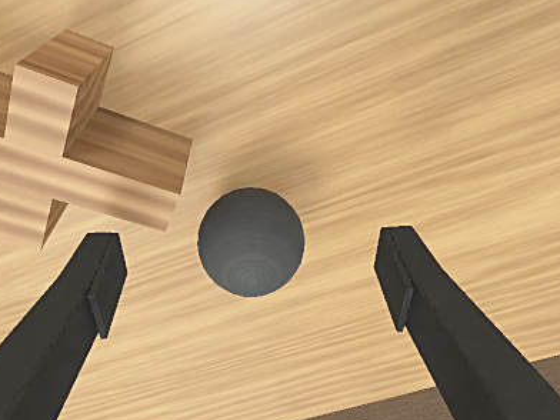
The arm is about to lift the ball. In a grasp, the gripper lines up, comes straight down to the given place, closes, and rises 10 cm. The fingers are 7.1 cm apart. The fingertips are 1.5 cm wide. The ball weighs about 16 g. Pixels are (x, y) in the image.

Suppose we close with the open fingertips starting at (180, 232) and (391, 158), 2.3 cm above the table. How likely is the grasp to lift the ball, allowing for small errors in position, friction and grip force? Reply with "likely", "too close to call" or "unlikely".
unlikely
